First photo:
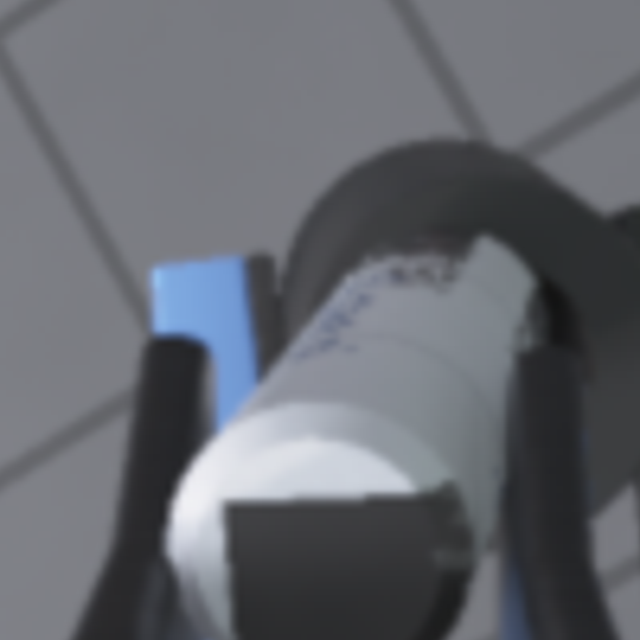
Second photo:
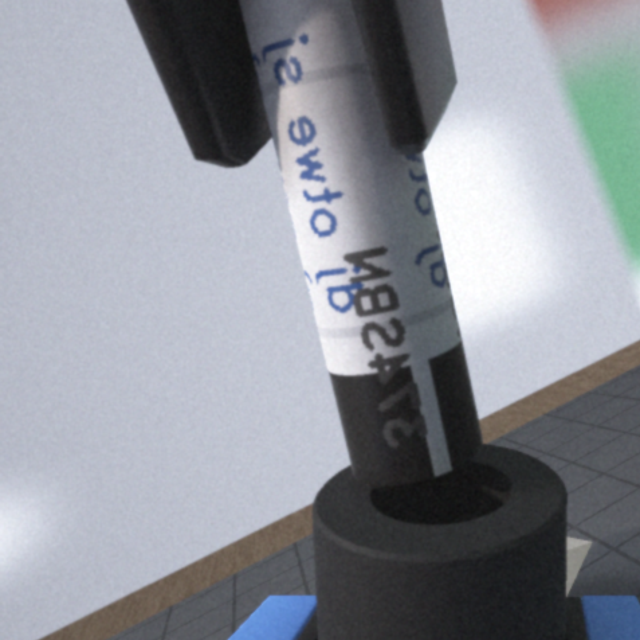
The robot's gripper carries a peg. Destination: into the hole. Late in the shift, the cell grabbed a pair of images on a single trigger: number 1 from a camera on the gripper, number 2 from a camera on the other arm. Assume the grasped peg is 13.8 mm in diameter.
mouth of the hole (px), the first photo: (486, 367)
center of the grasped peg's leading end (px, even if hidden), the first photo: (443, 329)
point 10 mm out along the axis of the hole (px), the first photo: (502, 393)
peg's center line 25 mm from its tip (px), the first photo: (400, 408)
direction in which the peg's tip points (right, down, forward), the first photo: [0.11, -0.24, 0.96]
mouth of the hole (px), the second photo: (442, 489)
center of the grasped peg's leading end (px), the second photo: (421, 466)
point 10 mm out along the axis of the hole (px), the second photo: (440, 394)
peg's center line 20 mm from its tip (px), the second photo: (380, 282)
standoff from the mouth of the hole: 1.1 mm
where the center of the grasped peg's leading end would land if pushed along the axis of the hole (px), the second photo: (421, 476)
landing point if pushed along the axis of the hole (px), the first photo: (442, 326)
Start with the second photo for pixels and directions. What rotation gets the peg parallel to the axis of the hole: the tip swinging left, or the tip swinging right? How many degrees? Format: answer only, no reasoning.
11 degrees left
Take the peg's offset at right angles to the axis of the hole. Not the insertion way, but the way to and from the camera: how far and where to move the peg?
3.4 mm closer to the camera
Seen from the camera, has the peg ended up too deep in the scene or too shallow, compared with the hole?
Too deep
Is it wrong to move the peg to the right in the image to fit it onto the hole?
No
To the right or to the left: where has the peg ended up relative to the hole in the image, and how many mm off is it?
To the left, 2.1 mm
